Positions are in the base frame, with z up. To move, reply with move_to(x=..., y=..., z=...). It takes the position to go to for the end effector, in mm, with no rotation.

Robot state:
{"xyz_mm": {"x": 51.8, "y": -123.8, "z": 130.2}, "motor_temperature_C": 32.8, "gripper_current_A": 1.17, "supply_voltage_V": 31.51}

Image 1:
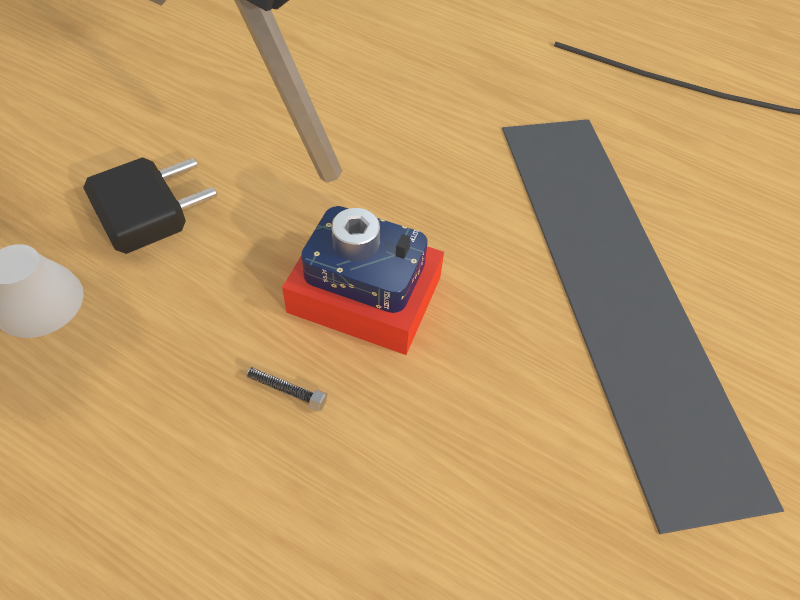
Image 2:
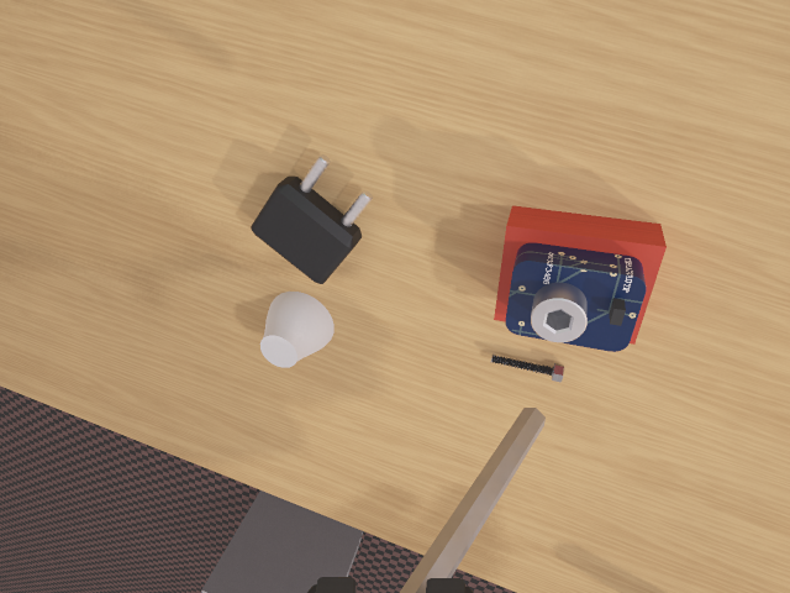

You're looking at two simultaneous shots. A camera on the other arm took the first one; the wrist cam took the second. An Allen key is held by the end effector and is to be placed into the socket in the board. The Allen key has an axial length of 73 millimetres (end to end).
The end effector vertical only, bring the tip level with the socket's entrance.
move_to(x=51.8, y=-123.8, z=100.0)

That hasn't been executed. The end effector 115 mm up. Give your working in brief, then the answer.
Now at {"x": 51.8, "y": -123.8, "z": 130.2}
Move by {"x": 0.0, "y": 0.0, "z": 115.0}
x: 51.8 + 0.0 = 51.8
y: -123.8 + 0.0 = -123.8
z: 130.2 + 115.0 = 245.2
Answer: move_to(x=51.8, y=-123.8, z=245.2)
